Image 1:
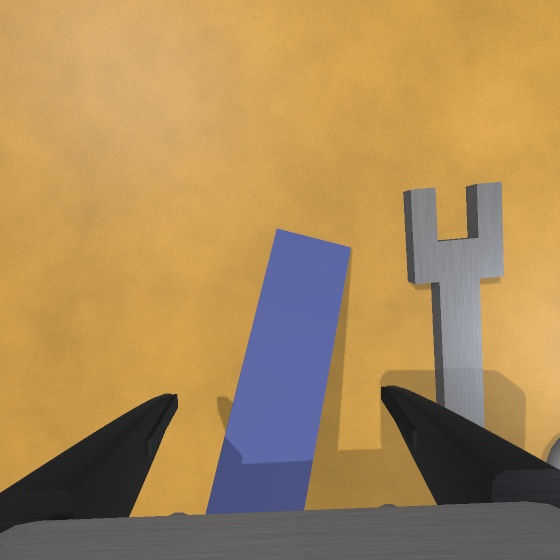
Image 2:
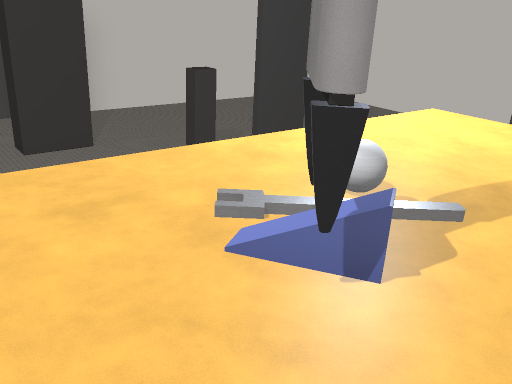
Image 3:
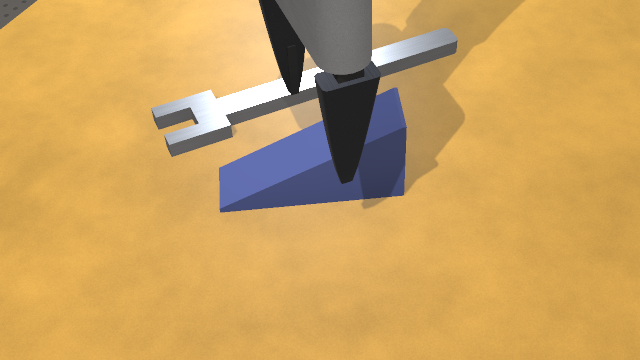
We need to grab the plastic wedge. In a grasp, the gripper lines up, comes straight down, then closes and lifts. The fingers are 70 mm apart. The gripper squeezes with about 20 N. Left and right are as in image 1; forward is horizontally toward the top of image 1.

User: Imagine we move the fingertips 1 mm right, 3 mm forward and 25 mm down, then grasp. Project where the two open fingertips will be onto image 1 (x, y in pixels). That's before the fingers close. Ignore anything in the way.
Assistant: (194, 369) and (367, 362)

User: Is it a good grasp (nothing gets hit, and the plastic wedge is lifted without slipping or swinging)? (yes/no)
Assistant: yes

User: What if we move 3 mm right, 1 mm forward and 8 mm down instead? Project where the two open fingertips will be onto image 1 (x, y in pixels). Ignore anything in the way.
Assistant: (192, 389) and (384, 382)

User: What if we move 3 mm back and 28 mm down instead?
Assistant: (194, 381) and (363, 374)

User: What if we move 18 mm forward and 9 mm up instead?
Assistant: (170, 357) and (390, 349)

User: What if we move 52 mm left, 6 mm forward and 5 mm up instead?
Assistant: (14, 391) and (227, 383)

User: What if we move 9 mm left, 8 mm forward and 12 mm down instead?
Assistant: (160, 367) and (349, 361)

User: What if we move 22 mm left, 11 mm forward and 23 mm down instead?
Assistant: (135, 350) and (312, 343)
